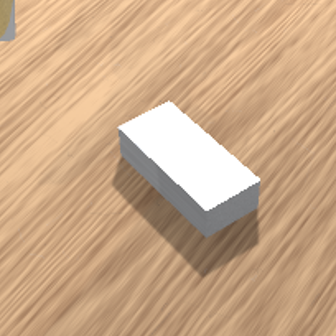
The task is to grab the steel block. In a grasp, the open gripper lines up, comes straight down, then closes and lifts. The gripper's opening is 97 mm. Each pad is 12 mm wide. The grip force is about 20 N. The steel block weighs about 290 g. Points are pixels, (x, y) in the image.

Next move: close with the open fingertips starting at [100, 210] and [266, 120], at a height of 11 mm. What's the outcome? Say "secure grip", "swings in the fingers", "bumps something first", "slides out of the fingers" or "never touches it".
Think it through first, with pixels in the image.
Way in: clear.
The fingers overlap it by 7 mm from their tips.
Width at the pads: 29 mm
Once gripped, the pads press on it head-on.
Weight: about 290 g
Center of mass: [187, 166], 0 mm horizontally from the middle of where it's gripped
The pads can hold that.
Answer: secure grip
